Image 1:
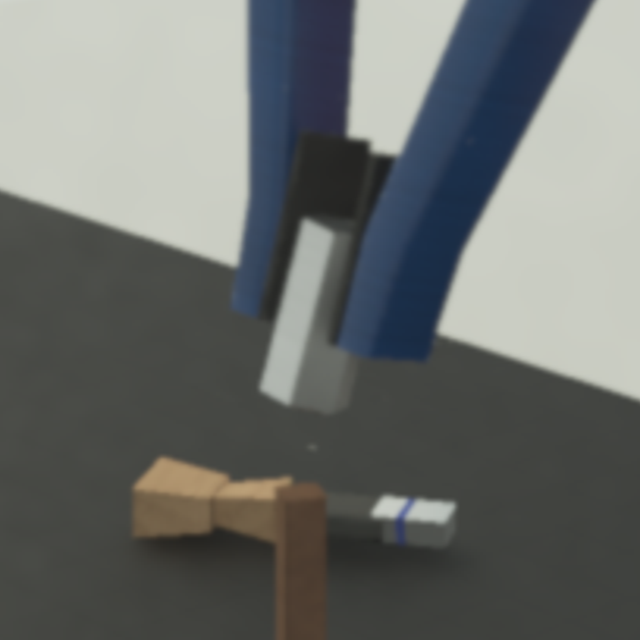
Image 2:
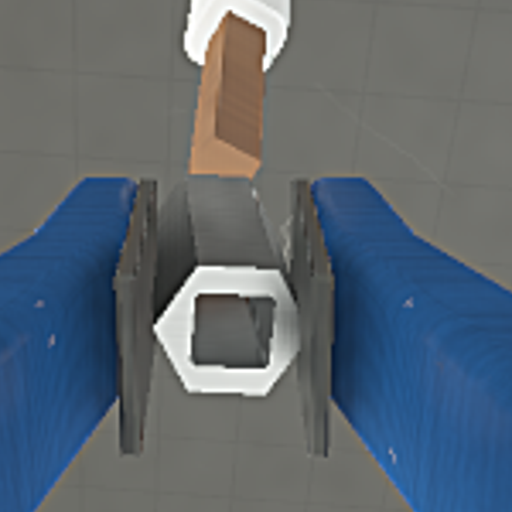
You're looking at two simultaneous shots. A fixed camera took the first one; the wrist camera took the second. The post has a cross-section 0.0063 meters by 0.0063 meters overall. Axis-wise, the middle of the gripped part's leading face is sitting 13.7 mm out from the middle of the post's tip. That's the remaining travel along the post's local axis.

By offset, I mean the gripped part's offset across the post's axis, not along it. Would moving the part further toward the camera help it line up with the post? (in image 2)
No

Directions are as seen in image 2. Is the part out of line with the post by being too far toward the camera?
Yes

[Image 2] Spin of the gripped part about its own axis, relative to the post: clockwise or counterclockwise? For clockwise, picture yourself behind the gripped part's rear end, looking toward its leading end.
counterclockwise

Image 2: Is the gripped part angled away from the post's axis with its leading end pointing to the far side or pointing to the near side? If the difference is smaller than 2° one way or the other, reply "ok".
far side
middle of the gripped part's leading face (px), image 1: [303, 400]
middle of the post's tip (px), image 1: [301, 491]
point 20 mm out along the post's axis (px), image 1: [301, 361]
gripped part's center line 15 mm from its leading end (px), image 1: [328, 302]
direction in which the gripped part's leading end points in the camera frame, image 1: [-0.24, 0.94, 0.23]
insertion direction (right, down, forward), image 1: [0.01, 0.95, 0.30]
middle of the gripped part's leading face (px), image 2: [211, 226]
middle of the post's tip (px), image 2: [224, 170]
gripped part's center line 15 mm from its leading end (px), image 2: [222, 281]
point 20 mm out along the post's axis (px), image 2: [214, 270]
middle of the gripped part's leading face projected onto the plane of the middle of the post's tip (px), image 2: [218, 161]
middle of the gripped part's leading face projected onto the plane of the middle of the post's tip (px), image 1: [303, 488]

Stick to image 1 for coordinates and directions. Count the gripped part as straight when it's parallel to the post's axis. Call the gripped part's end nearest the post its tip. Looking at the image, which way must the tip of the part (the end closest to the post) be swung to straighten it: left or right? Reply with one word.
right

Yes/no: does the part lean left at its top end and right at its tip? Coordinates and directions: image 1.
no
